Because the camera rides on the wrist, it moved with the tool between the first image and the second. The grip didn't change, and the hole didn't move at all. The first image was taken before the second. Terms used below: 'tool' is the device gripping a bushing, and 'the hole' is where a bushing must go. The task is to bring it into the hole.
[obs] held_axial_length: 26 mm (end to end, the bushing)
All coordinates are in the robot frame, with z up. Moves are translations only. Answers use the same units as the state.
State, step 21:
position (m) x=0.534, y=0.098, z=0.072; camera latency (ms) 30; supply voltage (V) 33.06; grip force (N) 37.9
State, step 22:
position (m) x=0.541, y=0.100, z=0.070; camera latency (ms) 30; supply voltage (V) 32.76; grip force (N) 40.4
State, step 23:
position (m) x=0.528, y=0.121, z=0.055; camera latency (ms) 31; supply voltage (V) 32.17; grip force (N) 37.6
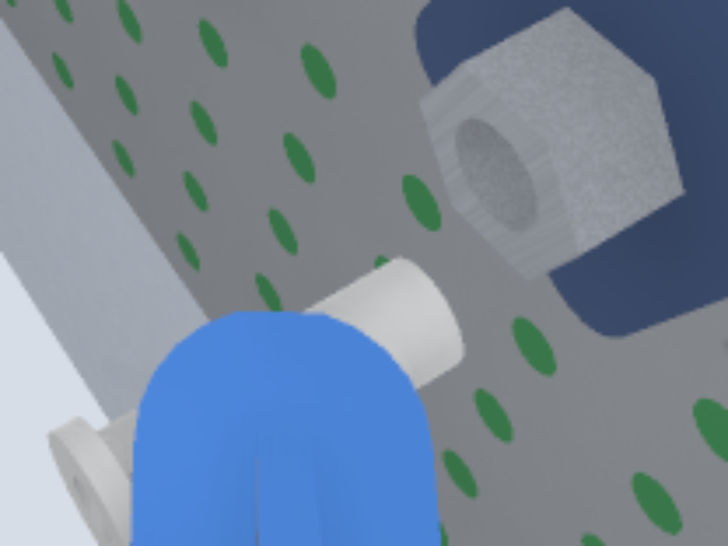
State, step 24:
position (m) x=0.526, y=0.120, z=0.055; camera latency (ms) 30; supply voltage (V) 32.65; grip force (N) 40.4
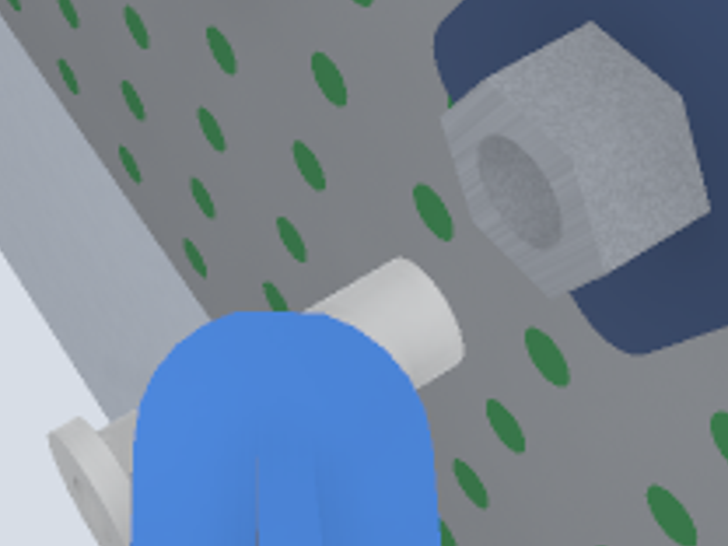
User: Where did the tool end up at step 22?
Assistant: x=0.541, y=0.100, z=0.070
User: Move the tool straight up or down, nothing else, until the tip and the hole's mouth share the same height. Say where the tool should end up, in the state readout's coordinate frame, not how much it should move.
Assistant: x=0.526, y=0.120, z=0.046
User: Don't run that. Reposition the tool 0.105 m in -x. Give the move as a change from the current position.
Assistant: x=-0.105, y=0.000, z=0.000
